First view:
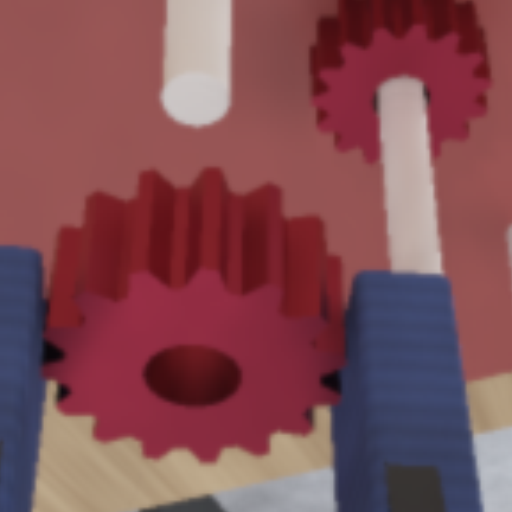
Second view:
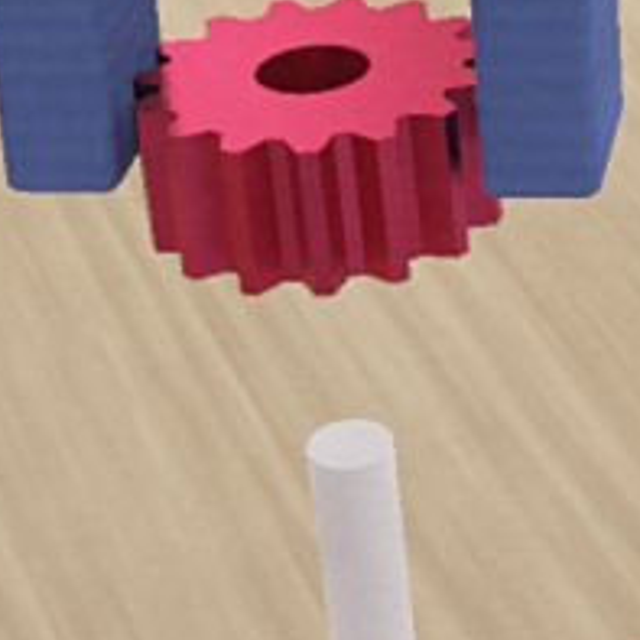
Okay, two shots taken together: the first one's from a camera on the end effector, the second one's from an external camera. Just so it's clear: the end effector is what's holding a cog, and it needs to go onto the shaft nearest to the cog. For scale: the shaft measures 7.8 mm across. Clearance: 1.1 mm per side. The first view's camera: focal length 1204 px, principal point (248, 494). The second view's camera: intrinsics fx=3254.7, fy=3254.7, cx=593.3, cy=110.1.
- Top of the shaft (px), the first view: (195, 99)
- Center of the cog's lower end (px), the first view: (197, 278)
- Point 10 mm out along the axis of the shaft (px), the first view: (193, 162)
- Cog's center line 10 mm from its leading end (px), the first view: (193, 351)
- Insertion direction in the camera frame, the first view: [0.00, -0.86, 0.51]
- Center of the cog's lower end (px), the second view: (328, 209)
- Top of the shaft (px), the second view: (350, 444)
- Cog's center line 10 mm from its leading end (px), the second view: (316, 104)
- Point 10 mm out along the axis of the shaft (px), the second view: (339, 350)
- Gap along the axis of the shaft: 2.54 cm
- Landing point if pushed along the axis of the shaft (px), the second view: (356, 453)
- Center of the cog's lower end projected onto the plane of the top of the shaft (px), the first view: (202, 110)
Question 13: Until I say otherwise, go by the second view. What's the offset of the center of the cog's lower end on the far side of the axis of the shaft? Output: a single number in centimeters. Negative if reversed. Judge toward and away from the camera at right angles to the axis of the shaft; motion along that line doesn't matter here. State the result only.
-0.17
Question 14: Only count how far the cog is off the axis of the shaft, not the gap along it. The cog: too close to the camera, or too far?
Too close
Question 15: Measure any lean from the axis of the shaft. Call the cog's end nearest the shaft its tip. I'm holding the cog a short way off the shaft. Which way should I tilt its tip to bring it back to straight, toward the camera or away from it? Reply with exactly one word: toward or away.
away
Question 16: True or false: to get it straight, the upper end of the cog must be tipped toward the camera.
True
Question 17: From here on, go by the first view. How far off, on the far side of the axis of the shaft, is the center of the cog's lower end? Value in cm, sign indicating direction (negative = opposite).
+0.15
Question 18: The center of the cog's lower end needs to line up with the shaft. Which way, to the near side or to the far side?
Near side
